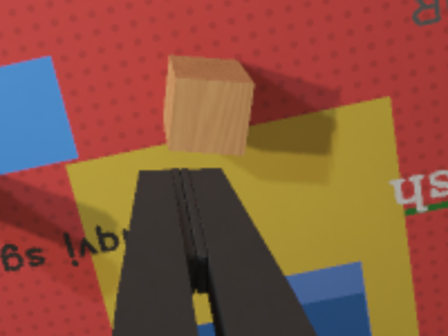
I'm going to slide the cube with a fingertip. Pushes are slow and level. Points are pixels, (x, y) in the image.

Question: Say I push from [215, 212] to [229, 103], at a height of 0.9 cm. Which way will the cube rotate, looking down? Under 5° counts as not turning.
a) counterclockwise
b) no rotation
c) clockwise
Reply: a
